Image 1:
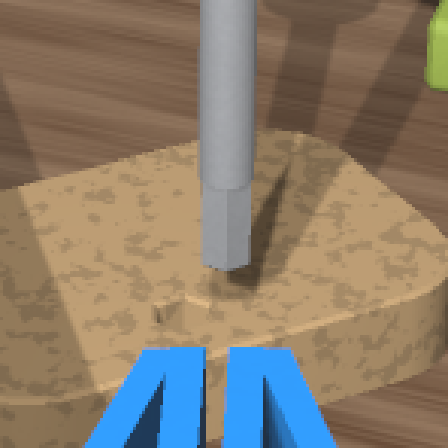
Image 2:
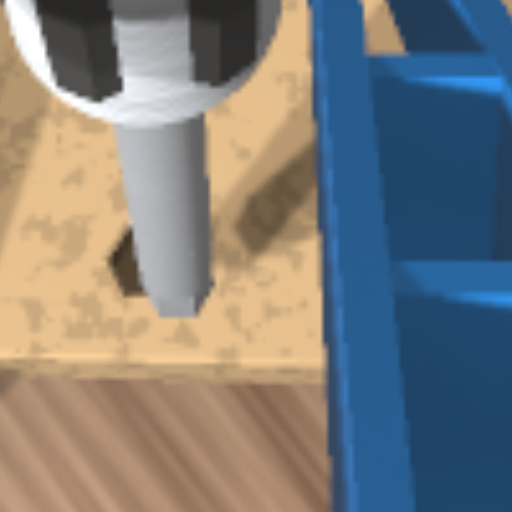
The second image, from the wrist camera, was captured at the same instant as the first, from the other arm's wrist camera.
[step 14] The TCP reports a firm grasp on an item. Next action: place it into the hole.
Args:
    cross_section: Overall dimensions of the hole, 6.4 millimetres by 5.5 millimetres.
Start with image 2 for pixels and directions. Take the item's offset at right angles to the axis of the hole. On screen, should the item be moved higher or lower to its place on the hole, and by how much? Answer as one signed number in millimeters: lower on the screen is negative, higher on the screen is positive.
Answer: +3.7 mm
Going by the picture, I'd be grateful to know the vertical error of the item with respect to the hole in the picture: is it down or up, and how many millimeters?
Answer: Down, 3.7 mm
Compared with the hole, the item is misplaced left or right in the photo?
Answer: Right
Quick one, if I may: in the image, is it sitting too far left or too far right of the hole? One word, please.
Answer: right
